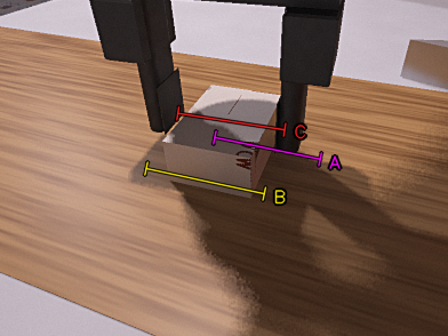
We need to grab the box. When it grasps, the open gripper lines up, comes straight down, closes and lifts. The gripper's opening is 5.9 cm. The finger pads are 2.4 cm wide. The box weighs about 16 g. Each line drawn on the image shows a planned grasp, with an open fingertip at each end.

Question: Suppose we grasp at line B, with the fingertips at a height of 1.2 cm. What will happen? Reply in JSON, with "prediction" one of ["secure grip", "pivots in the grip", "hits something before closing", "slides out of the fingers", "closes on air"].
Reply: {"prediction": "secure grip"}
